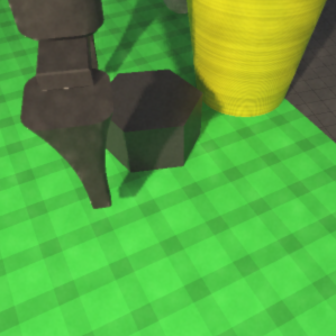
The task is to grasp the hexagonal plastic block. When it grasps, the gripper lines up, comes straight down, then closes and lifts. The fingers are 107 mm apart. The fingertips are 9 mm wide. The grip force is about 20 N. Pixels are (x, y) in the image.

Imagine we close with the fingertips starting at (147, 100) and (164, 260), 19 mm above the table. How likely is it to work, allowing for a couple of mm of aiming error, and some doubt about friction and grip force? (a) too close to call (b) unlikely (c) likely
b
